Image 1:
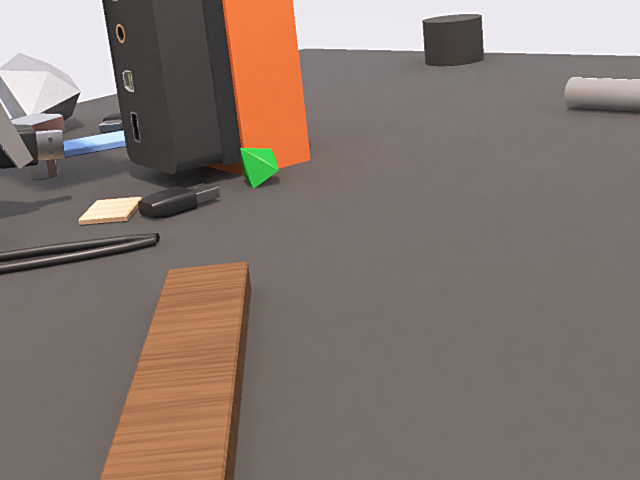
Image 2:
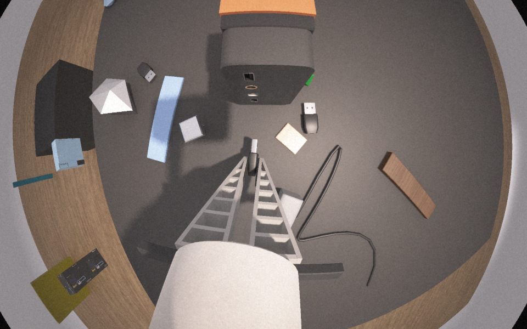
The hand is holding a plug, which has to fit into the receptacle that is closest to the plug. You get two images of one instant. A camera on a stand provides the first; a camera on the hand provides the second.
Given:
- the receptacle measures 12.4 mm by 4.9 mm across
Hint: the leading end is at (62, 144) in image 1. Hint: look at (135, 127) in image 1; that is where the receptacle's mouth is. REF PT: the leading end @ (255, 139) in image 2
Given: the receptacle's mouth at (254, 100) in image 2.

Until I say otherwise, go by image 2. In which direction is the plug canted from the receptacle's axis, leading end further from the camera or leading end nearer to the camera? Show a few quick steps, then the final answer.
If it were straight, the plug would be seen about 90° from end-on
It's seen about 84° from end-on
Its rear end leans 90 - 84 = 6° nearer to the camera, so its leading end points further from the camera
So: Further

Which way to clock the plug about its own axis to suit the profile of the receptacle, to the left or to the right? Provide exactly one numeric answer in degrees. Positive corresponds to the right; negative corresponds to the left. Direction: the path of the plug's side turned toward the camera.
0
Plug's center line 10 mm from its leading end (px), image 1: (39, 146)
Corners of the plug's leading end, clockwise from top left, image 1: (59, 129), (62, 130), (64, 158), (61, 157)
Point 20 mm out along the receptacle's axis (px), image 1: (94, 136)
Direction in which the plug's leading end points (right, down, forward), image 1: [0.85, -0.14, 0.50]
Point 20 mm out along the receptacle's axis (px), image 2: (254, 122)
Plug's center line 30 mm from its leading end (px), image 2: (252, 173)
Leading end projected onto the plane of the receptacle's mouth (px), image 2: (255, 100)
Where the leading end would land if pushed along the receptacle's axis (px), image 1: (136, 127)

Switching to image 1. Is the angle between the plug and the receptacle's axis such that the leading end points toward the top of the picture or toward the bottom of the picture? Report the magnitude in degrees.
Down, 7°

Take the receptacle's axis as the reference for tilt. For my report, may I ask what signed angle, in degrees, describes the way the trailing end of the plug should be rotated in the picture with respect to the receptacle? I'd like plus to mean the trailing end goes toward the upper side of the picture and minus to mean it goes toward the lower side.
-7°

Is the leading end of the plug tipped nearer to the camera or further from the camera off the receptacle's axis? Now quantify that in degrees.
Nearer, 4°

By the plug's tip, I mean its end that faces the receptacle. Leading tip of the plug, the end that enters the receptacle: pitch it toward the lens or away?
Away
